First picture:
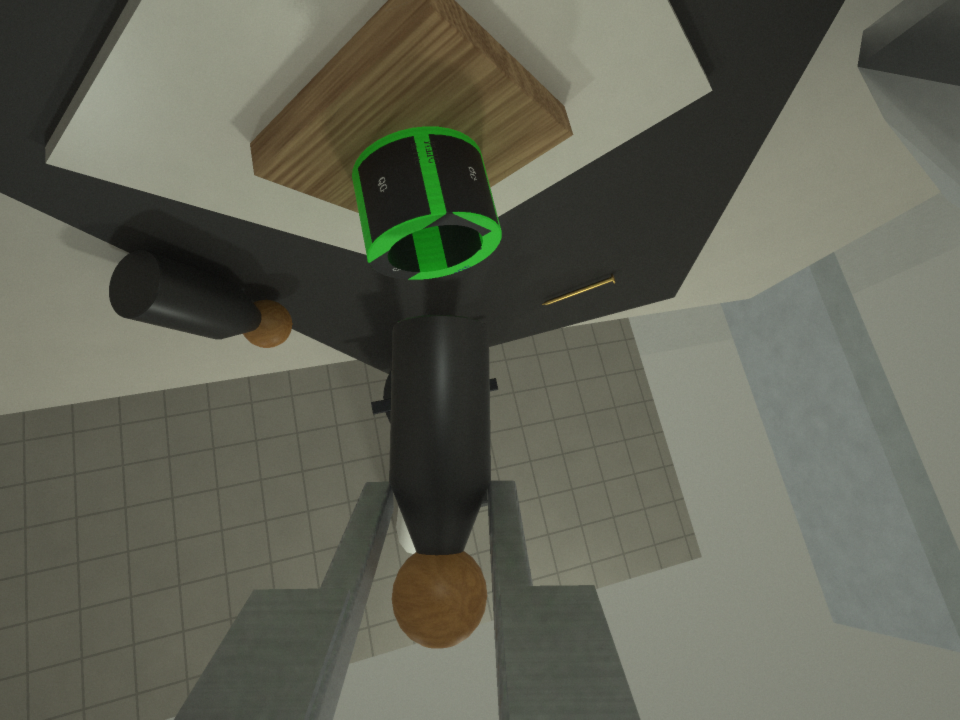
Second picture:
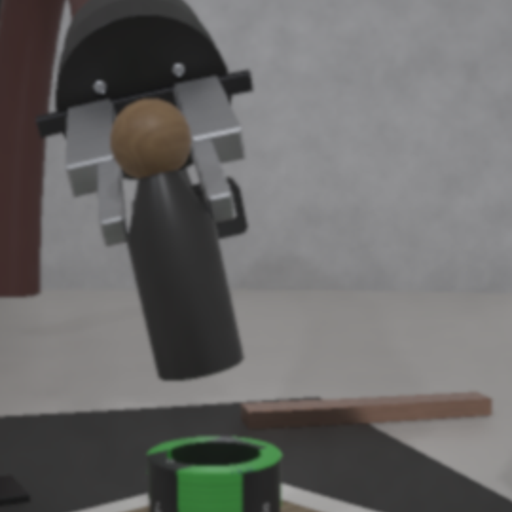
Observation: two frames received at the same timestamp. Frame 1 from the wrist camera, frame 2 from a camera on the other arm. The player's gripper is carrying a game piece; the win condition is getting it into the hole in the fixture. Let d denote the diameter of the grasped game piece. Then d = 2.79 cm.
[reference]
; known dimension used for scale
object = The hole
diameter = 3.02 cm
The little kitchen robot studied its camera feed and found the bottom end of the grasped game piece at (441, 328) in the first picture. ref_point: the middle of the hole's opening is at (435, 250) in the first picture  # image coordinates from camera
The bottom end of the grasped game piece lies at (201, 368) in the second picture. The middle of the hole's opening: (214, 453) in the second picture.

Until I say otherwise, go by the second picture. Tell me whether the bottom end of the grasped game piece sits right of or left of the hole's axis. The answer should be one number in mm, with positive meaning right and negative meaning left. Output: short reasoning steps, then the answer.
Leading end at (201, 368), hole at (214, 453)
Gap along the axis ≈ 26.6 mm
Pushed straight in, it lands at (202, 449)
Its miss has a component of 11.4 px left
Scale that way ≈ 3.14 px/mm
Offset = 11.4 / 3.14 = 3.6 mm
So: -3.6

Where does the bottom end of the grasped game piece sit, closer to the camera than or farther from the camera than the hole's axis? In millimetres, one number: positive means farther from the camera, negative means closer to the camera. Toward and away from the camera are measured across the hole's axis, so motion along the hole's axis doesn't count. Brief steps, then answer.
The second picture: leading end at (201, 368), hole at (214, 453)
The first picture: leading end at (441, 328), hole at (435, 250)
Let g be the gap along the axis, d the offset away from the second picture's camera, and s the offset to the right in the second picture
s ≈ -3.6 mm
In the second picture it looks 26.7 mm out along the axis: 0.96 g + 0.27 d = 26.7
In the first picture it looks 21.9 mm out along the axis: 0.9 g - 0.44 d + 0.03 s = 21.9
Solving: g = 26.6 mm, d = 4.4 mm
So: +4.4
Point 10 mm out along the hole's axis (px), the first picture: (442, 279)
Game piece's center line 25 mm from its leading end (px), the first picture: (440, 413)
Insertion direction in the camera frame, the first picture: [-0.22, -0.95, 0.23]
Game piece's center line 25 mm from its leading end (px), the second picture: (183, 290)
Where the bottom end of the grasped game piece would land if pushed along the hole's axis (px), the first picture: (423, 246)
